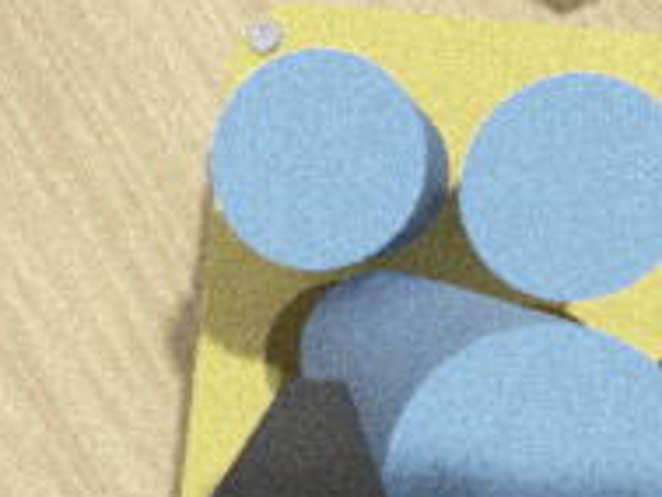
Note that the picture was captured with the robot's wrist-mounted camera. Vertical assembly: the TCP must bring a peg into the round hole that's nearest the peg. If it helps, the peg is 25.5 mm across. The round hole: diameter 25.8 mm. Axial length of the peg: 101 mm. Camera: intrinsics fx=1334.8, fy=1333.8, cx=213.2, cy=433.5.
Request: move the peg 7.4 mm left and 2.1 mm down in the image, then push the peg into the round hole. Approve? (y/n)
No. Swing the peg's back end 12.6° left, pivoting on its leading end. Then make that move, and push it straight in.
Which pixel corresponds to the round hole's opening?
(342, 360)
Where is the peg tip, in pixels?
(383, 353)
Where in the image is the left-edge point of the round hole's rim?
(263, 358)
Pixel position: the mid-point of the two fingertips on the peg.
(464, 420)
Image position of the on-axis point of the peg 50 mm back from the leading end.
(437, 397)
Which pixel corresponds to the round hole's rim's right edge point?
(423, 362)
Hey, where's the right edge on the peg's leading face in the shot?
(466, 353)
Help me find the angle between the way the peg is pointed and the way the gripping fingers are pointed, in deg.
15.5°
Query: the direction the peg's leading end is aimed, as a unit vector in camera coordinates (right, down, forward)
[0.00, -0.16, 0.99]
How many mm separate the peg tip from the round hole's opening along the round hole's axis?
Can't tell exactly from nearly end-on: probably 0 to 22 mm. A look from the side would help.
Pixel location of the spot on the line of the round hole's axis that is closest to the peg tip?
(335, 366)
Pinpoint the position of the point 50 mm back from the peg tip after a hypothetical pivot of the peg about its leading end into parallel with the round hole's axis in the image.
(343, 395)
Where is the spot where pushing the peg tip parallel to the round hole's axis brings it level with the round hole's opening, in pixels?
(388, 348)
